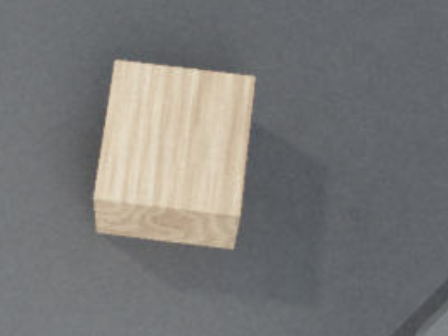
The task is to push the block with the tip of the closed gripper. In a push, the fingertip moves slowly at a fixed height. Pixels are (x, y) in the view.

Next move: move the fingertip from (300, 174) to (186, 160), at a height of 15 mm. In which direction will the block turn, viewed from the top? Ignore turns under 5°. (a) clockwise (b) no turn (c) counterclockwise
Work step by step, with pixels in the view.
In the view, it goes mostly left.
The center of mass is at (174, 155).
The push's line passes through the center of mass.
Pushing left, through the center of mass, slides it with almost no turn.
Answer: b
